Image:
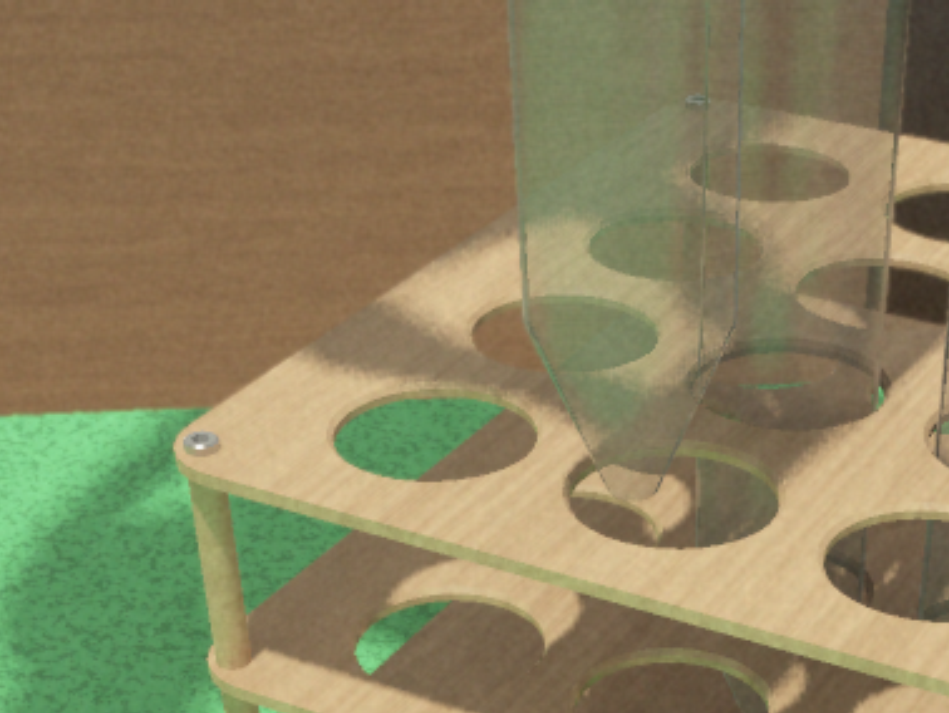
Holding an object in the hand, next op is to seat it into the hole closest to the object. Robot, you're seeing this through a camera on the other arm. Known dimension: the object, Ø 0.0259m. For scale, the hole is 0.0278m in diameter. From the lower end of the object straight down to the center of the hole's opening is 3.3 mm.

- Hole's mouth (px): (674, 492)
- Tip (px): (632, 488)
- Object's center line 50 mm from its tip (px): (627, 89)
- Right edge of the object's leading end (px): (657, 488)
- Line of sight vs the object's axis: 61 degrees
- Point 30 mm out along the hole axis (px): (677, 270)
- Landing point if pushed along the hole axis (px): (632, 511)

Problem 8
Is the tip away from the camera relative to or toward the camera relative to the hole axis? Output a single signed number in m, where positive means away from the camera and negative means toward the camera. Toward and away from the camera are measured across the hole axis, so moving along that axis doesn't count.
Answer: -0.005

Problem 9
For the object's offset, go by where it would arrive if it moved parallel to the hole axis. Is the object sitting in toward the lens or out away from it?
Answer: in

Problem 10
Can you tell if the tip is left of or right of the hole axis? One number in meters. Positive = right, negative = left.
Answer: -0.005

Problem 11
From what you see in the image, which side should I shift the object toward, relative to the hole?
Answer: The right

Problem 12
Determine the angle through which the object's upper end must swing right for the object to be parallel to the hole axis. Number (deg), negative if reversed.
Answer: 1

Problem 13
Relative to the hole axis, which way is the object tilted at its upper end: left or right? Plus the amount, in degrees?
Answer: Left, 1 degree

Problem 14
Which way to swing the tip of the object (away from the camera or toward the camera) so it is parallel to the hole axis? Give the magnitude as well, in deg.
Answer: Toward, 1 degree
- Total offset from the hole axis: 0.008 m
